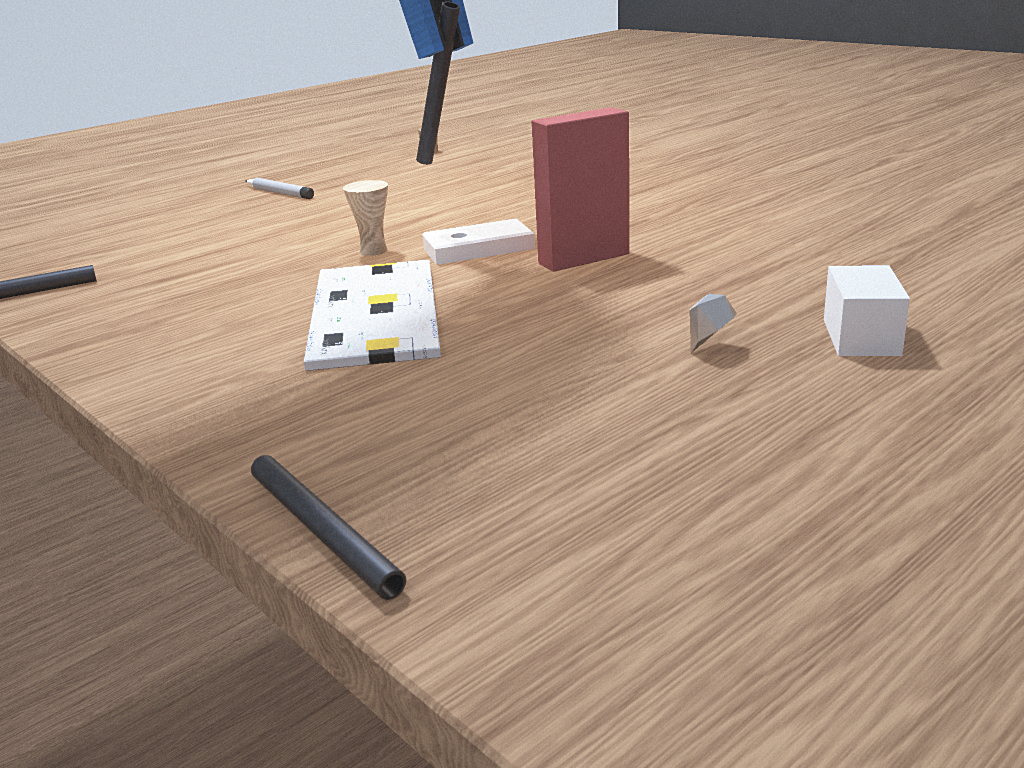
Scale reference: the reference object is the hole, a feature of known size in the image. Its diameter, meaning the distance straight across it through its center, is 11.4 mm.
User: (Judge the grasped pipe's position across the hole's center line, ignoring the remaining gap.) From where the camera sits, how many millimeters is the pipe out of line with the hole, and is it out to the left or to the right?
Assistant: 18.3 mm, to the left

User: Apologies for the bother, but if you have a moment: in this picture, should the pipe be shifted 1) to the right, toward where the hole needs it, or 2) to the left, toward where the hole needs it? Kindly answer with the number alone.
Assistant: 1

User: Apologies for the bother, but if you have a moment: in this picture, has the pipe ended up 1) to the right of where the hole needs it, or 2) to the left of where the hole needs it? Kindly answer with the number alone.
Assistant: 2

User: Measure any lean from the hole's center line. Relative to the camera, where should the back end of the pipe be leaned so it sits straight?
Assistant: Away from the camera

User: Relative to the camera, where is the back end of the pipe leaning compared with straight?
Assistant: Toward the camera

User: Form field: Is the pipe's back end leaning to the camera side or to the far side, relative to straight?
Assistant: The back end leans 15.7° to the camera side.

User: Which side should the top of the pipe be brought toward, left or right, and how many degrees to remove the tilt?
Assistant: Left, 14.0°

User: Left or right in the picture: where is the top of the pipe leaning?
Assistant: Right

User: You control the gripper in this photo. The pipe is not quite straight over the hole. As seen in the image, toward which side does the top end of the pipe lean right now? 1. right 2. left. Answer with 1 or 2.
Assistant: 1

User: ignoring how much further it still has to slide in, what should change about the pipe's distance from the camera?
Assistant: make it closer

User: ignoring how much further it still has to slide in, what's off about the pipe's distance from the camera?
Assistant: it's too far

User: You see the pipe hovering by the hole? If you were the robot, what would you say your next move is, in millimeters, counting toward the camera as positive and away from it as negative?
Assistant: +21.3 mm
